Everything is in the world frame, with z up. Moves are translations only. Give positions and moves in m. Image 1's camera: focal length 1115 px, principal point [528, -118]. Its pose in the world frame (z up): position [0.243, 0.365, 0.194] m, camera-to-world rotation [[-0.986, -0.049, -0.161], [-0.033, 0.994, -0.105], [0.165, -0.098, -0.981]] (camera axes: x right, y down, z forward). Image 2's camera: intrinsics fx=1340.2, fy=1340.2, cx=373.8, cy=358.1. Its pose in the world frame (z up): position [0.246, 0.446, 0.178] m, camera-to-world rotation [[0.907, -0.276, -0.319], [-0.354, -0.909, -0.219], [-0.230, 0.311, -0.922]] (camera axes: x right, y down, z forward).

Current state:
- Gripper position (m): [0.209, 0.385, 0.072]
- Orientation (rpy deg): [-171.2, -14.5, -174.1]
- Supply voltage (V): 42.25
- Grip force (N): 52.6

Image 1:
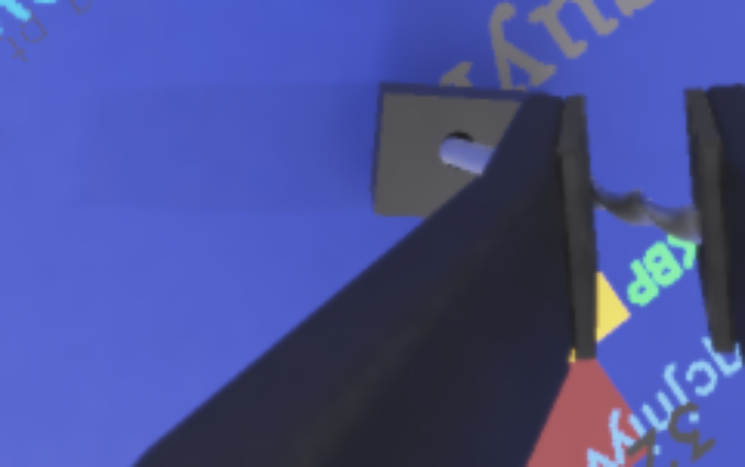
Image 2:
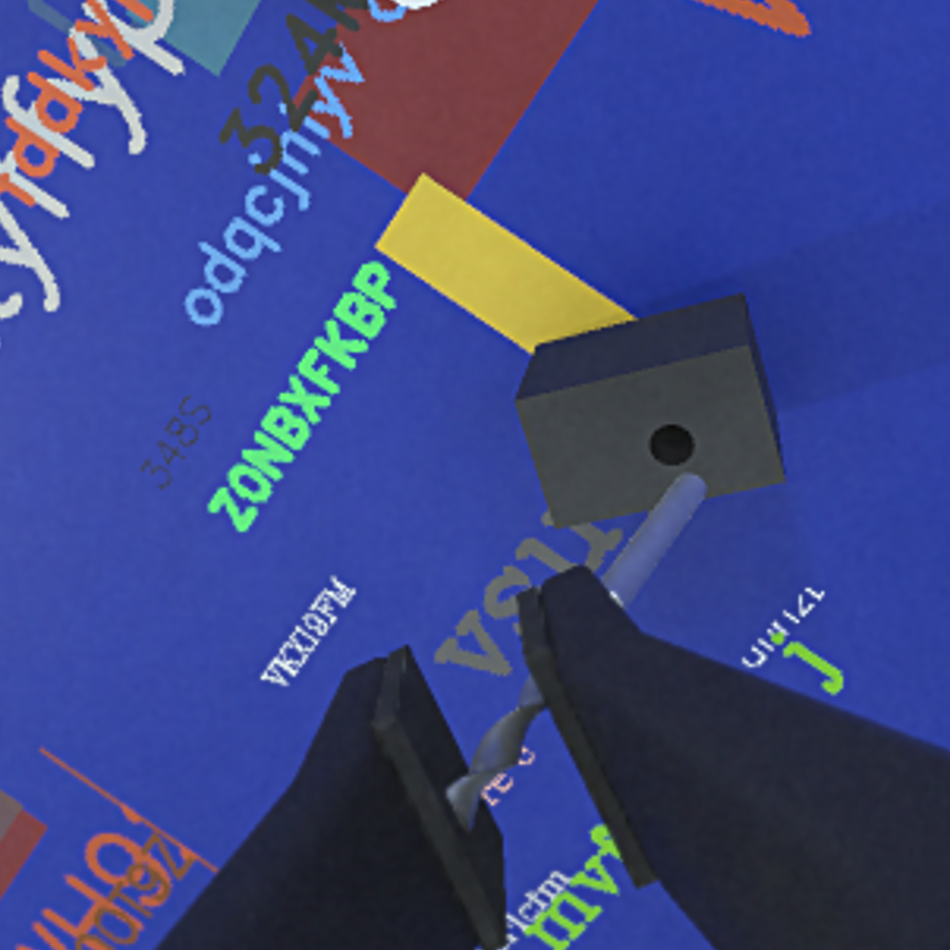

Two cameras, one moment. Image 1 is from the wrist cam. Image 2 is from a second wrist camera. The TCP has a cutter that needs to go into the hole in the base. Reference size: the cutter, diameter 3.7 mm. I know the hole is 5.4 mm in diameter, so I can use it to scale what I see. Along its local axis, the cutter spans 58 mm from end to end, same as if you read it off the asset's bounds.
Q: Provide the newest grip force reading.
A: 52.6 N

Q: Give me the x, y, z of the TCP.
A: [0.209, 0.385, 0.072]

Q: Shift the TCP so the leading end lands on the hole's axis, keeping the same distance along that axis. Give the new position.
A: [0.207, 0.386, 0.072]
